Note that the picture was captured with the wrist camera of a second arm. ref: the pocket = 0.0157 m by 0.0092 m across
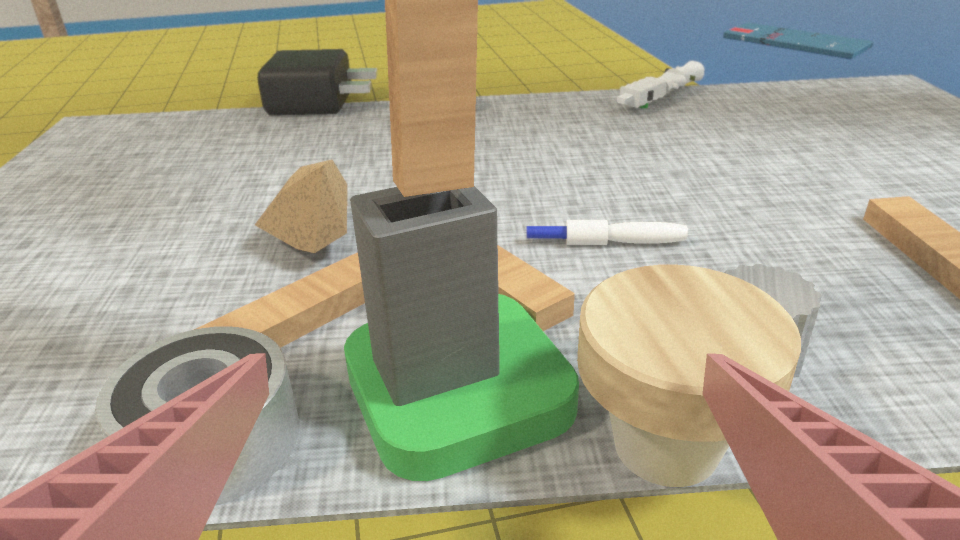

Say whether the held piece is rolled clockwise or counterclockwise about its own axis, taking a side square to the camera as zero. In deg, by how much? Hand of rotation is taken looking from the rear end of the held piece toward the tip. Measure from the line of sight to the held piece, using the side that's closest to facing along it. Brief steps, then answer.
Across its tip, its midline runs from [398, 188] to [466, 179]
Square to the camera, that would run from [396, 184] to [469, 183]
So it's rolled about 18° counterclockwise
Answer: 18° counterclockwise
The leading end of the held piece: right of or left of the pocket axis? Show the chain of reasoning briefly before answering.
Tip at [433, 184], pocket at [422, 202]
Gap along the axis ≈ 4.8 mm
Pushed straight in, it lands at [434, 205]
Its miss has a component of 12.4 px right
Scale that way ≈ 4.94 px/mm
Offset = 12.4 / 4.94 = 2.5 mm
Answer: right
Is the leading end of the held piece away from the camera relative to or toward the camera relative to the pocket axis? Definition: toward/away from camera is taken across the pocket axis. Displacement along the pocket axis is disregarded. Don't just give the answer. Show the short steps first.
Tip at [433, 184], pocket at [422, 202]
Gap along the axis ≈ 4.8 mm
Pushed straight in, it lands at [434, 205]
Its miss has a component of 4.4 px toward the camera
Scale that way ≈ 2.24 px/mm
Offset = 4.4 / 2.24 = 2.0 mm
Answer: toward
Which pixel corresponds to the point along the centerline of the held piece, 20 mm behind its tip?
[432, 83]
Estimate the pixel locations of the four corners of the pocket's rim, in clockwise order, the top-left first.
[378, 200], [449, 185], [466, 203], [391, 219]
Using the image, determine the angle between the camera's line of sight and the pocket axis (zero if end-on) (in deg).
63
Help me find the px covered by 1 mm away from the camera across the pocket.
2.2
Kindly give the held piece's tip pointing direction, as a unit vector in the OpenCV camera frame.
[-0.02, 0.85, 0.52]
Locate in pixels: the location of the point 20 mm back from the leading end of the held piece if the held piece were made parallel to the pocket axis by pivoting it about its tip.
[426, 84]
